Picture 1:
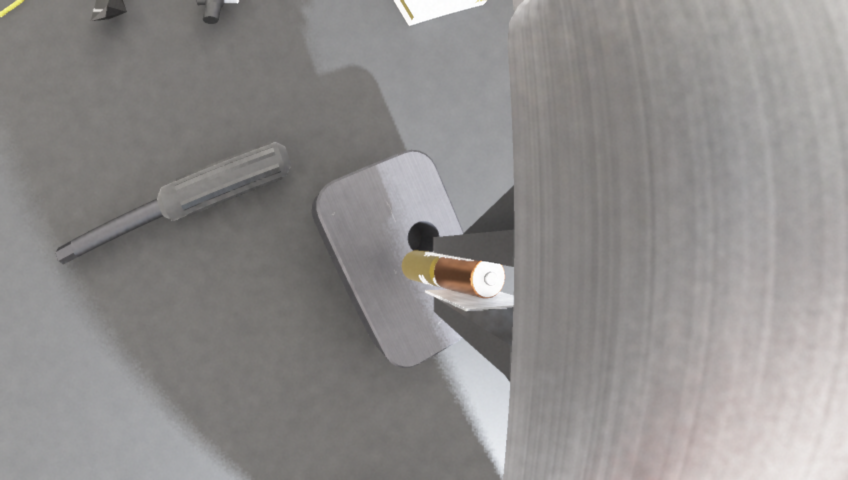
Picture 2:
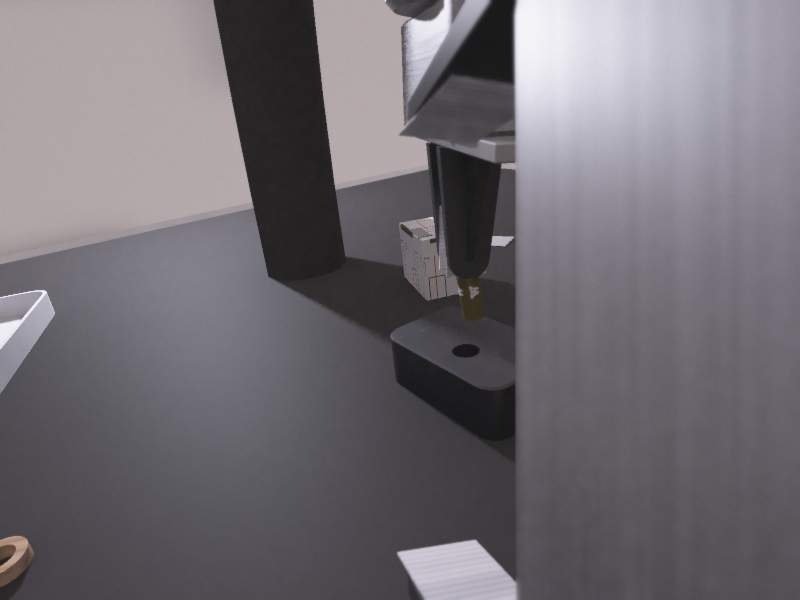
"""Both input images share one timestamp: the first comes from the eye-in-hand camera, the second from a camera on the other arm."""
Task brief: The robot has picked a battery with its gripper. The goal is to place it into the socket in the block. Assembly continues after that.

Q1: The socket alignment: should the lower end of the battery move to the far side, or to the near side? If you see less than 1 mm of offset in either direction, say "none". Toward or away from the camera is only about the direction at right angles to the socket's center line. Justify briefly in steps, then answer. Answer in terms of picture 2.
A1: Picture 2: tip at (473,316), socket at (466,350)
Picture 1: tip at (415,265), socket at (423,238)
Let g be the gap along the axis, d the offset away from picture 2's camera, and s the offset to the right in picture 2
s ≈ 4.7 mm
In picture 2 it looks 16.4 mm out along the axis: 0.87 g + 0.49 d - 0.01 s = 16.4
In picture 1 it looks 9.7 mm across the axis (down is positive): 0.96 d - 0.28 s = 9.7
Solving: g = 12.4 mm, d = 11.5 mm
Answer: Near side
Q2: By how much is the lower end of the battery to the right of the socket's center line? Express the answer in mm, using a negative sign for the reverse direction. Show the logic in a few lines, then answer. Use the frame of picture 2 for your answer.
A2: Tip at (473,316), socket at (466,350)
Gap along the axis ≈ 12.3 mm
Pushed straight in, it lands at (475,338)
Its miss has a component of 9.9 px right
Scale that way ≈ 2.08 px/mm
Offset = 9.9 / 2.08 = 4.8 mm
Answer: 4.8
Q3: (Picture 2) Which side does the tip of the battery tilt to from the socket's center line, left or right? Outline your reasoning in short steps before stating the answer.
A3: Tip at (473,316)
10 mm back along its center line: (470,297)
If it were straight, that would be at (472,297)
The difference has a component of 2.0 px left
At about 2.11 px/mm, that's 2.0 / 2.11 = 0.9 mm
Its rear end leans asin(0.9 / 10) = 5° that way, so its tip points right
Answer: Right
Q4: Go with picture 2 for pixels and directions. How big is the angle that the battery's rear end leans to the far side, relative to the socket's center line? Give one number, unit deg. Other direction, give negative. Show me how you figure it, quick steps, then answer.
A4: Tip at (473,316)
10 mm back along its center line: (470,297)
If it were straight, that would be at (472,297)
The difference has a component of 0.2 px to the near side
At about 0.83 px/mm, that's 0.2 / 0.83 = 0.2 mm
Its rear end leans asin(0.2 / 10) = 1° that way, so its tip points to the far side
Answer: -1
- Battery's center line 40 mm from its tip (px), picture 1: (480,276)
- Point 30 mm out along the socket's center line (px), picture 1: (457,238)
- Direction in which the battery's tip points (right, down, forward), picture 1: [-0.46, 0.00, 0.89]
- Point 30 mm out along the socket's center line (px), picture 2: (462,292)
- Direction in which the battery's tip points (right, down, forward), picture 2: [0.20, 0.90, 0.38]
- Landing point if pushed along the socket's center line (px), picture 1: (404,263)
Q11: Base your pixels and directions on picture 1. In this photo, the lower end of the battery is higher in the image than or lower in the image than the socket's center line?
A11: Lower
